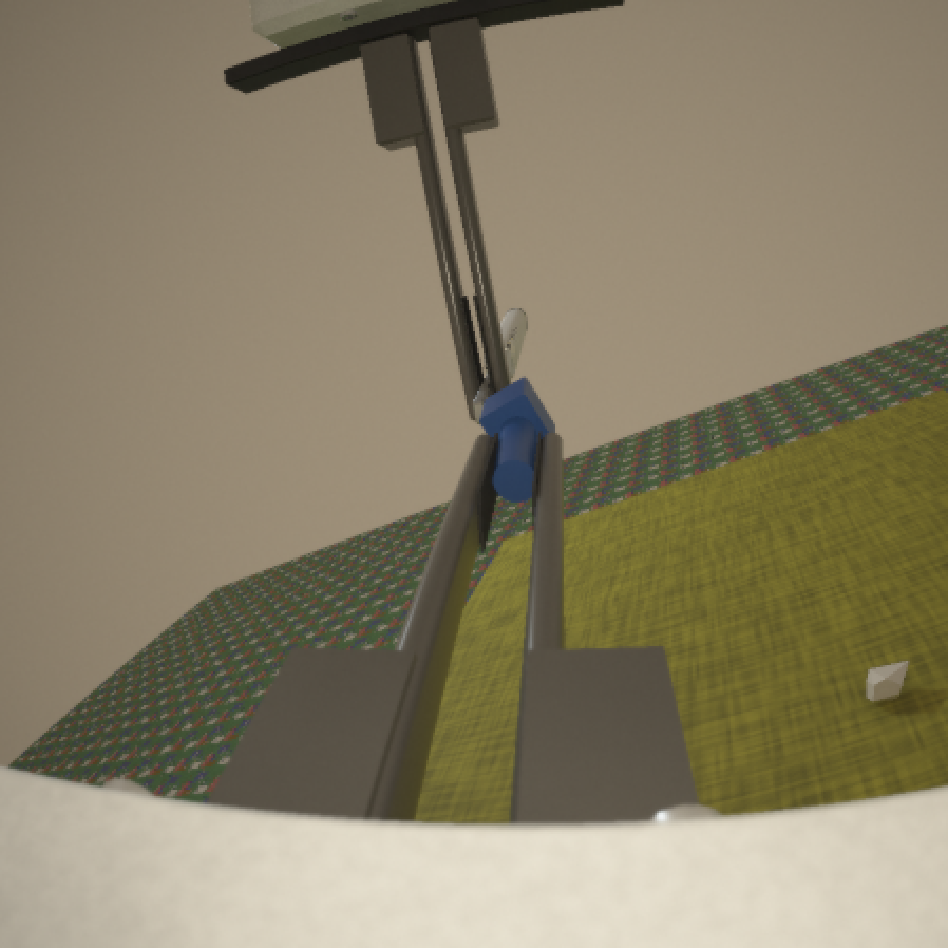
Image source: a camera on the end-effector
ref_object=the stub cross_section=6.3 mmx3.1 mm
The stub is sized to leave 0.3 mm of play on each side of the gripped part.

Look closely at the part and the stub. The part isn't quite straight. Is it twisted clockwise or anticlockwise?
anticlockwise
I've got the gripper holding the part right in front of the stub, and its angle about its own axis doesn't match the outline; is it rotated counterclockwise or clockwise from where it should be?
It's rotated 20° counterclockwise from where it should be.
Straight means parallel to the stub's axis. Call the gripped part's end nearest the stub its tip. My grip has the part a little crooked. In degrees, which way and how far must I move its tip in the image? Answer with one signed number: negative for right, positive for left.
-2°
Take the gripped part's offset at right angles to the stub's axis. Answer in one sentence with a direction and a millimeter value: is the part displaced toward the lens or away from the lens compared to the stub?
It is displaced 4.7 mm toward the lens.
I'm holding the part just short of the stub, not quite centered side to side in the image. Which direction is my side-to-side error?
Rightward.
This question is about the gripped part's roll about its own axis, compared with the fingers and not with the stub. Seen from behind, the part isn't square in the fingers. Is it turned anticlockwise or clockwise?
anticlockwise
